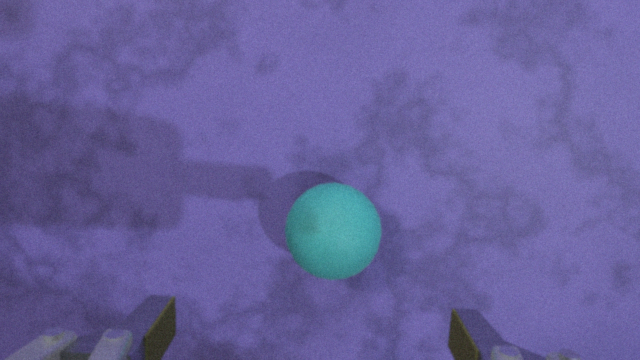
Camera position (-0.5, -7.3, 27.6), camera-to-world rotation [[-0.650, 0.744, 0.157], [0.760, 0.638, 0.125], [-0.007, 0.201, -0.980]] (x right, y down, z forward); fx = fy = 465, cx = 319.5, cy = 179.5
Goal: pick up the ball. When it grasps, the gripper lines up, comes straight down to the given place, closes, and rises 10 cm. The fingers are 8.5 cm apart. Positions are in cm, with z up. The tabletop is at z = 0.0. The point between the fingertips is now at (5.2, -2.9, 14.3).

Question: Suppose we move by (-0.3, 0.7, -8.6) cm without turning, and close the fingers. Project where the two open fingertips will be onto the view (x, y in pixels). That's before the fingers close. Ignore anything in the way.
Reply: (245, 235) and (417, 242)

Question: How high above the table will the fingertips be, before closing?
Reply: 5.7 cm

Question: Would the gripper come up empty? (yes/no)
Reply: yes
